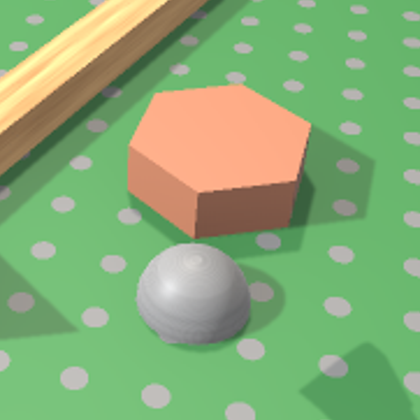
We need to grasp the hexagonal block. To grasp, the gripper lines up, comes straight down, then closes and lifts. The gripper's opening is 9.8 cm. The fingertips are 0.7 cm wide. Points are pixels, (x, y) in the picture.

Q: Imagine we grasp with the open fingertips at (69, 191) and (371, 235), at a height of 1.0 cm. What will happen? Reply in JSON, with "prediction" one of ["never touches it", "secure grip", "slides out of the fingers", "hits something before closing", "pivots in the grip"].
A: {"prediction": "slides out of the fingers"}
